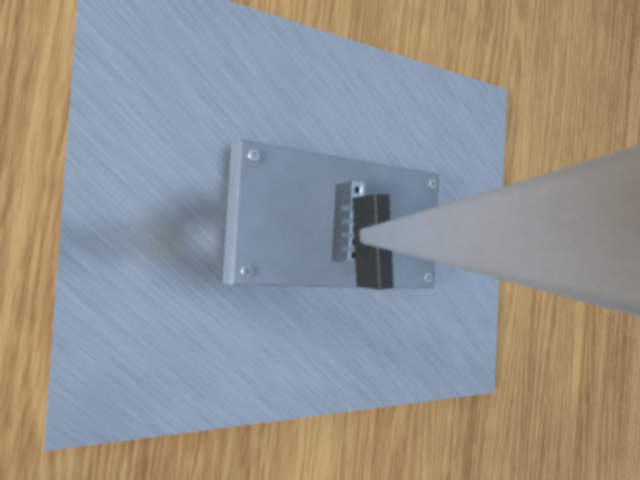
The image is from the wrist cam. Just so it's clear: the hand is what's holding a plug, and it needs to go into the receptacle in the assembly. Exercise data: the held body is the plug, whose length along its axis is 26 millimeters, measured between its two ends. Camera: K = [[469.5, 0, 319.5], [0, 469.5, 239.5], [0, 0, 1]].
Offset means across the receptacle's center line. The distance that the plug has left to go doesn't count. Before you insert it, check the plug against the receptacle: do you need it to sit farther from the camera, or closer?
Farther

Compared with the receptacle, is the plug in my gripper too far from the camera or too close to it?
It's too close to the camera.

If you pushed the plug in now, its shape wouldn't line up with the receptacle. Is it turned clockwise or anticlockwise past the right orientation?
It's turned anticlockwise past it.

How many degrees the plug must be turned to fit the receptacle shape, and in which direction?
7° clockwise

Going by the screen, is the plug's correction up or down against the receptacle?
The correction is up on the screen.
